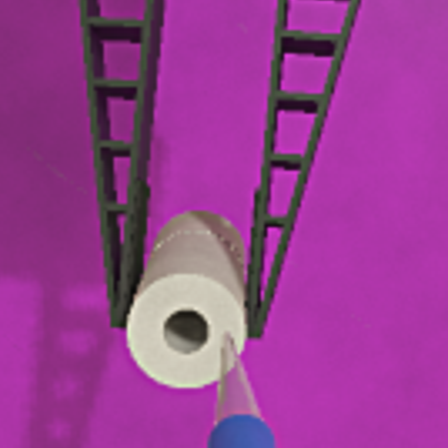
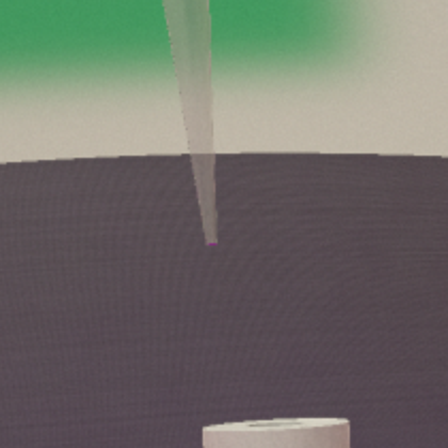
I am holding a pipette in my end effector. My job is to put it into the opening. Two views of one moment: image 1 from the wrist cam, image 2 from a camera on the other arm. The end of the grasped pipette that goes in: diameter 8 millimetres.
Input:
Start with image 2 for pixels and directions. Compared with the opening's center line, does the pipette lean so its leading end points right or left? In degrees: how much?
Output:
right, 3°
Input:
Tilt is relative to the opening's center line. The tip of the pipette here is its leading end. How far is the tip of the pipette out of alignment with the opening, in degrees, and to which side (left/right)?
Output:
3 degrees, right
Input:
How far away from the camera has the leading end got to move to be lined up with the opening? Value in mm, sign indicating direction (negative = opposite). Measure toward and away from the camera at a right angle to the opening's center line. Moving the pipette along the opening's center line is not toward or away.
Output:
+6.1
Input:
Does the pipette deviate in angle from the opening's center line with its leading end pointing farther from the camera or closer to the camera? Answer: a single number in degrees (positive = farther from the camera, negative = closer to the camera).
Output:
-5
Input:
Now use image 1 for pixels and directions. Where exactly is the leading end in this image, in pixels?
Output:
[227, 336]
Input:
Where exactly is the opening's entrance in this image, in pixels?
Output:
[186, 331]
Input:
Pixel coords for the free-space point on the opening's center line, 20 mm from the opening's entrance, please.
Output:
[181, 358]
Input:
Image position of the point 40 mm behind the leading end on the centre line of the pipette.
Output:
[238, 425]
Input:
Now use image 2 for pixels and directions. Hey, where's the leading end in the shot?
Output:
[211, 244]
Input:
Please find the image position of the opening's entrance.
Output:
[275, 424]
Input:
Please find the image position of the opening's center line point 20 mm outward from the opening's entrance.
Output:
[268, 296]
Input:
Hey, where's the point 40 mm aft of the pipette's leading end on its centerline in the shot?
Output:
[186, 6]
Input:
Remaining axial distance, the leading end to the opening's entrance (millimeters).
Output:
27.8 mm
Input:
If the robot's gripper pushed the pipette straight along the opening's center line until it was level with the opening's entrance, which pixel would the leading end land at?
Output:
[222, 430]
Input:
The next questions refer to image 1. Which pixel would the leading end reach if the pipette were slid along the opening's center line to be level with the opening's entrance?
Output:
[229, 301]
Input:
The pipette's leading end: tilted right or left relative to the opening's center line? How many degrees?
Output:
left, 3°
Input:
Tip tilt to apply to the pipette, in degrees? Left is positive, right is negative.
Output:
-3°
